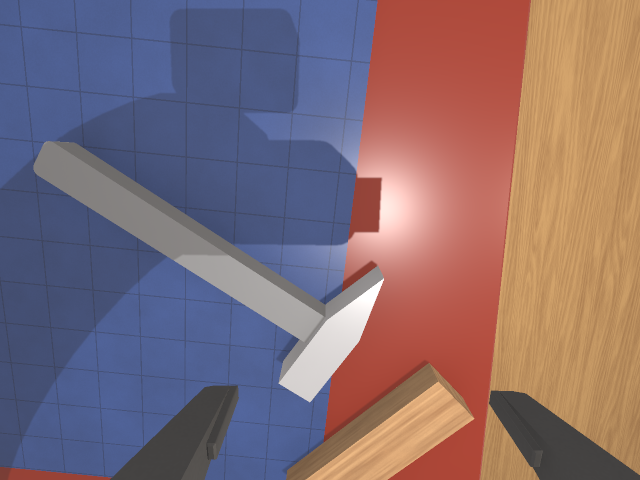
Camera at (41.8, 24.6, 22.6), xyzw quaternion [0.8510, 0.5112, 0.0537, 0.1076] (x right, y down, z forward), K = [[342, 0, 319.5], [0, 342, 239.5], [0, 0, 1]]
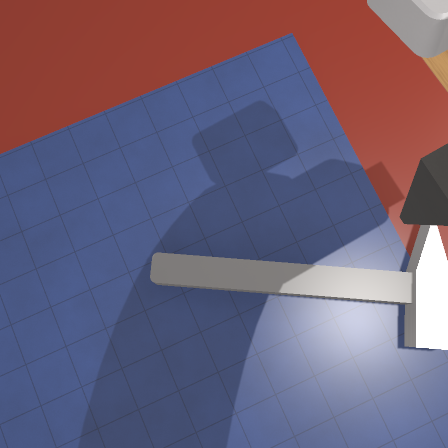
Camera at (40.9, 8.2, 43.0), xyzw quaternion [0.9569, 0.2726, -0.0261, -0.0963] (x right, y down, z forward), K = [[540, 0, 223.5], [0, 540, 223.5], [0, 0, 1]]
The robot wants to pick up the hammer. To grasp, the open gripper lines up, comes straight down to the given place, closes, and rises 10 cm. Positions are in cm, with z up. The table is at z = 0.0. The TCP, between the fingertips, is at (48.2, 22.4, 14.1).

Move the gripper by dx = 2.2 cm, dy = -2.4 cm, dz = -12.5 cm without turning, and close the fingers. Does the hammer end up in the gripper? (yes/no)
no
